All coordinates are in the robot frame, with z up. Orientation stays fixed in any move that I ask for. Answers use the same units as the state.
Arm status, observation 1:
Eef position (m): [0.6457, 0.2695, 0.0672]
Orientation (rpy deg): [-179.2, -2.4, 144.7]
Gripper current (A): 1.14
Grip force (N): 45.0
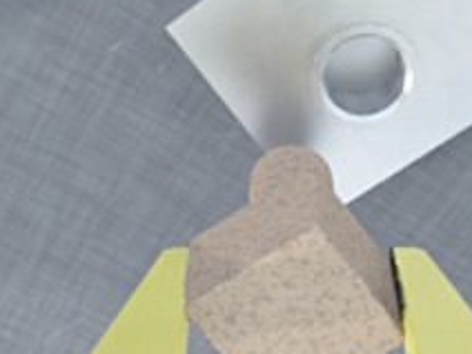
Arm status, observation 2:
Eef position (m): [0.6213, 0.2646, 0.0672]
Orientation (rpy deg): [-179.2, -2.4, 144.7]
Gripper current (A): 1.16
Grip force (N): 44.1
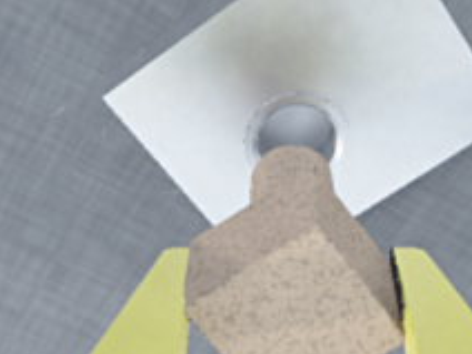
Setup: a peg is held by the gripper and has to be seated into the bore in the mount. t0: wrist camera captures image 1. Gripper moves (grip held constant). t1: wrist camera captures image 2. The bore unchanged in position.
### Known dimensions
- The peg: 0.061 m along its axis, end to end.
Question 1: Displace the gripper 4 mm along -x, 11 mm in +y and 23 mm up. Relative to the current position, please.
[-0.0040, 0.0110, 0.0230]
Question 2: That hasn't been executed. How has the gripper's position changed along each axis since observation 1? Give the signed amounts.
[-0.0244, -0.0049, 0.0000]
